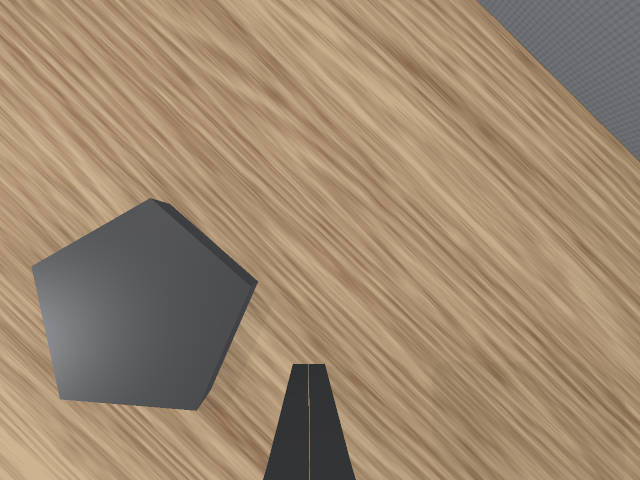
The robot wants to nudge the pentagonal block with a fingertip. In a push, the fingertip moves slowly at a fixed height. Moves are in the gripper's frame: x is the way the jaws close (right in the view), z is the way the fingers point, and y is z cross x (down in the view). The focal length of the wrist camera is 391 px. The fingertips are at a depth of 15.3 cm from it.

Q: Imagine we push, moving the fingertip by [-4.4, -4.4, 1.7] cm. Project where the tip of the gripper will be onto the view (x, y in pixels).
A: [196, 252]

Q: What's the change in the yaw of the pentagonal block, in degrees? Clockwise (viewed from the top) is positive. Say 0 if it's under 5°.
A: -35

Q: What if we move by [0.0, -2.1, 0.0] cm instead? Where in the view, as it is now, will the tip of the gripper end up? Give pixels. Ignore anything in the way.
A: [308, 325]
